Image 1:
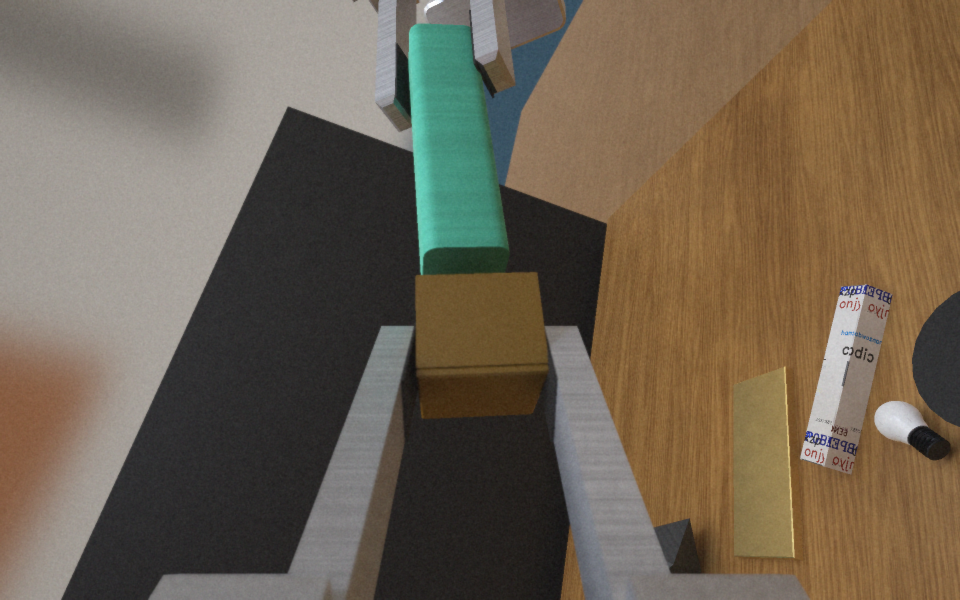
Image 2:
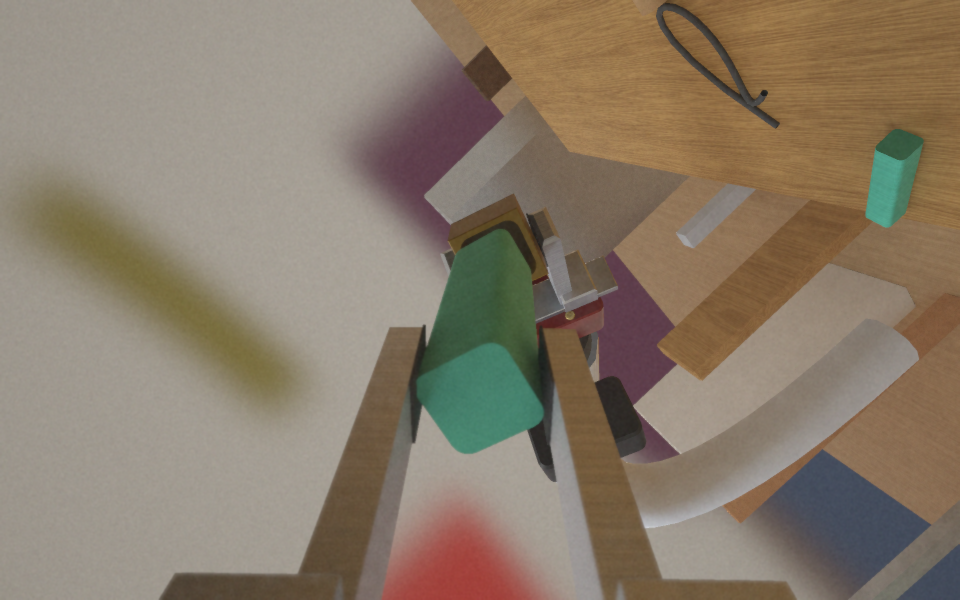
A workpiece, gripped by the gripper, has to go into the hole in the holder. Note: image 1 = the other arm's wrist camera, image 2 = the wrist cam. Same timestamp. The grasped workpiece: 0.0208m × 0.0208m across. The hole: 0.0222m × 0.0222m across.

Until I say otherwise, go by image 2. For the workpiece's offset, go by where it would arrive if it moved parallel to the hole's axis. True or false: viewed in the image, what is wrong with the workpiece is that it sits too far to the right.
False
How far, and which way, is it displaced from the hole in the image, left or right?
2.1 mm left
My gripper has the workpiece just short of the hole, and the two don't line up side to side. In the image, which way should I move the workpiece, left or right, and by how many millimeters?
Right, 2.1 mm
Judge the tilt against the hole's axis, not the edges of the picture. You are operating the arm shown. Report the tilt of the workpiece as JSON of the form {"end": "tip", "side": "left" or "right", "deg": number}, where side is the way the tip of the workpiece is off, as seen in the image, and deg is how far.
{"end": "tip", "side": "right", "deg": 3}
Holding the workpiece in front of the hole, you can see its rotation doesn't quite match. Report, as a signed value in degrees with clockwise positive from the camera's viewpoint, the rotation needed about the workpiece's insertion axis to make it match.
+4 degrees
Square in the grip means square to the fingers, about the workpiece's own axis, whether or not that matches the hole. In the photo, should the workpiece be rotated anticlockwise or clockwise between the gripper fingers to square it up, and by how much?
It should be rotated 31° clockwise between the fingers.
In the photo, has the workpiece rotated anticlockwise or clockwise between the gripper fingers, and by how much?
It has rotated 31° anticlockwise between the fingers.
